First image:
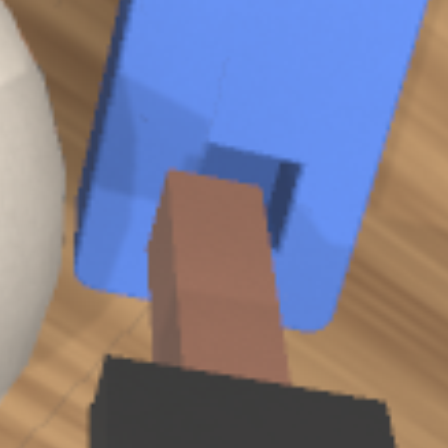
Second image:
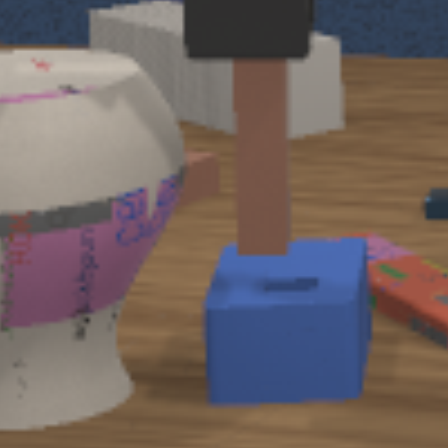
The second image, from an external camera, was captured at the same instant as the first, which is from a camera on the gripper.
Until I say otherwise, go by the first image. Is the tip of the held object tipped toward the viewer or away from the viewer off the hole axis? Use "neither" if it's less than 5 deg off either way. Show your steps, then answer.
Tip at (203, 217)
20 mm back along its center line: (215, 333)
If it were straight, that would be at (212, 301)
The difference has a component of 33.1 px away from the viewer
At about 9.93 px/mm, that's 33.1 / 9.93 = 3.3 mm
Its back end leans asin(3.3 / 20) = 9° that way, so its tip points toward the viewer
Final answer: Toward
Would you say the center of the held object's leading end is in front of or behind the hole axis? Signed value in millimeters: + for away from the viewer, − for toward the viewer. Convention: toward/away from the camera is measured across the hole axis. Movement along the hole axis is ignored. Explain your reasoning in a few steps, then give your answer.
The first image: tip at (203, 217), hole at (243, 199)
The second image: tip at (264, 244), hole at (291, 283)
Let g be the gap along the axis, d the offset away from the first image's camera, and s the offset to the right in the first image
s ≈ -4.3 mm
In the first image it looks 1.1 mm out along the axis: 0.37 g + 0.93 d + 0.03 s = 1.1
In the second image it looks 7.7 mm out along the axis: 0.97 g - 0.25 d + 0.07 s = 7.7
Solving: g = 7.8 mm, d = -1.8 mm
Final answer: -1.8
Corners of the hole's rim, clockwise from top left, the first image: (208, 145), (301, 166), (277, 251), (186, 232)
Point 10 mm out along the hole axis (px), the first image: (249, 236)
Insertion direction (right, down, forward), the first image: [-0.09, -0.51, 0.86]
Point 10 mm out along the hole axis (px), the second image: (288, 232)
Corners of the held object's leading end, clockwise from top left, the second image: (241, 234), (290, 234), (287, 254), (237, 254)
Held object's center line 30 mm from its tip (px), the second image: (261, 96)
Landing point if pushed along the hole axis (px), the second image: (266, 284)
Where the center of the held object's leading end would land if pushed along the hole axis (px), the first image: (200, 188)
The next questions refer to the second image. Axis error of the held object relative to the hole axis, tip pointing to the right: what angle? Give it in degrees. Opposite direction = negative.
-2
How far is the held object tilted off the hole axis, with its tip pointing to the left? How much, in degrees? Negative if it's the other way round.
2
